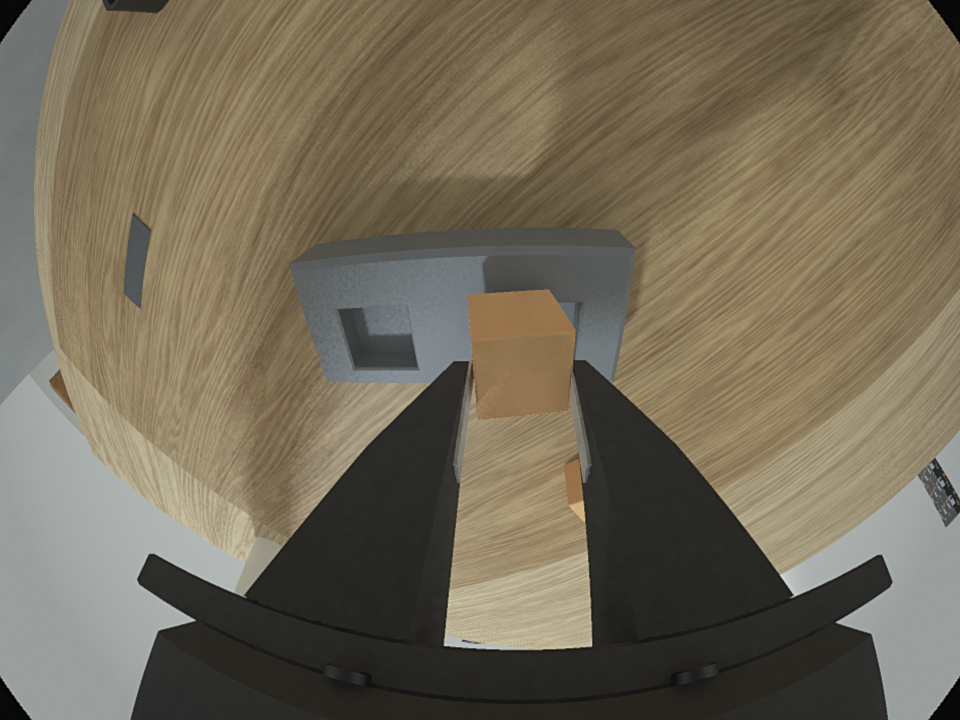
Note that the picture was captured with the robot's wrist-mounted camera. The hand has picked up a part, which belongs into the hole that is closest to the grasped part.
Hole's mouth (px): (540, 337)
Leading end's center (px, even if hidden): (509, 327)
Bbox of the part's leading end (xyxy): [469, 290, 546, 362]
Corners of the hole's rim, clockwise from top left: (501, 303), (581, 303), (574, 367), (503, 368)
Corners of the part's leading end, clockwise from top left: (469, 296), (546, 290), (544, 356), (474, 362)
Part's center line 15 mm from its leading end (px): (518, 357)
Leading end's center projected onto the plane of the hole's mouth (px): (509, 318)

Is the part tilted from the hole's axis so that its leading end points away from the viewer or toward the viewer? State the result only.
Away

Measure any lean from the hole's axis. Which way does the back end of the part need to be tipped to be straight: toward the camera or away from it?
The back end needs to be tipped away from the camera.

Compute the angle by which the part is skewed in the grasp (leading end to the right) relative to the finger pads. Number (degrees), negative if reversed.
-8

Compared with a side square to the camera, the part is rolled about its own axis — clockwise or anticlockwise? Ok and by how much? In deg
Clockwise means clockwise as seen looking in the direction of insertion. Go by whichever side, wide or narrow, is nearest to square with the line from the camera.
Clockwise, 14 deg

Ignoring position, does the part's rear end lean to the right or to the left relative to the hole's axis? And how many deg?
Right, 8 deg

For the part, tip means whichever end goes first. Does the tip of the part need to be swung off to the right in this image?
Yes.

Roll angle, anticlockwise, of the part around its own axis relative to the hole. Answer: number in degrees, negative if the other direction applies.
0

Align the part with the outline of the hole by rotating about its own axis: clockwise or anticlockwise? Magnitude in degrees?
0 deg

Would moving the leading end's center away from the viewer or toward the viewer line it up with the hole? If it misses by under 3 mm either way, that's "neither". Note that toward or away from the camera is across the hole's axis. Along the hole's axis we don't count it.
Away

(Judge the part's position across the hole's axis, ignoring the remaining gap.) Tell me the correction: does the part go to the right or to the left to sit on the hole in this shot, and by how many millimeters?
To the right, 8 millimeters
